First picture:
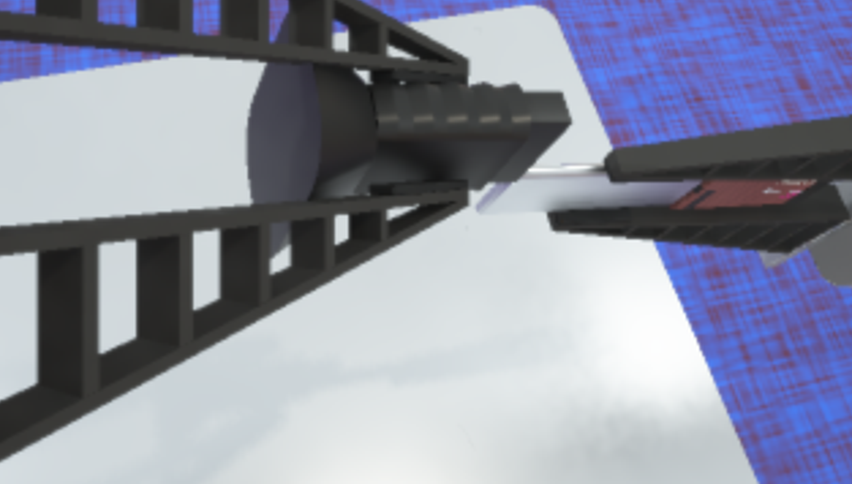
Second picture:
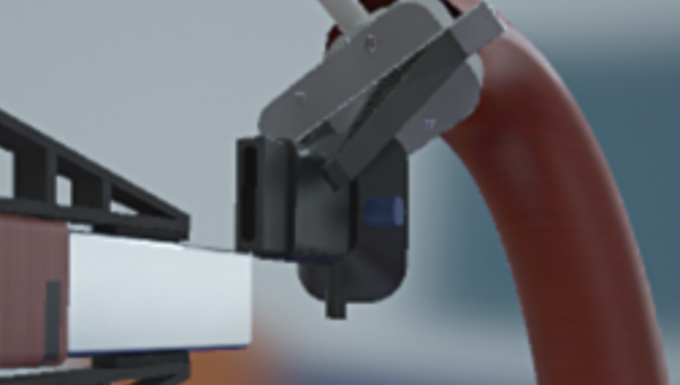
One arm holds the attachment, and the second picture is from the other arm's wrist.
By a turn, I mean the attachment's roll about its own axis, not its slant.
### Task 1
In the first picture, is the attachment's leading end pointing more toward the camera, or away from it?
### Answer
away

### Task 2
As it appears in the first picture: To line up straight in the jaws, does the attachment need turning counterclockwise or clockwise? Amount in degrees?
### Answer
clockwise, 30°

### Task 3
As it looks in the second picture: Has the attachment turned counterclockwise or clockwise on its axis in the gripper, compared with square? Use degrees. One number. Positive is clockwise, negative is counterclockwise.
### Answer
+30
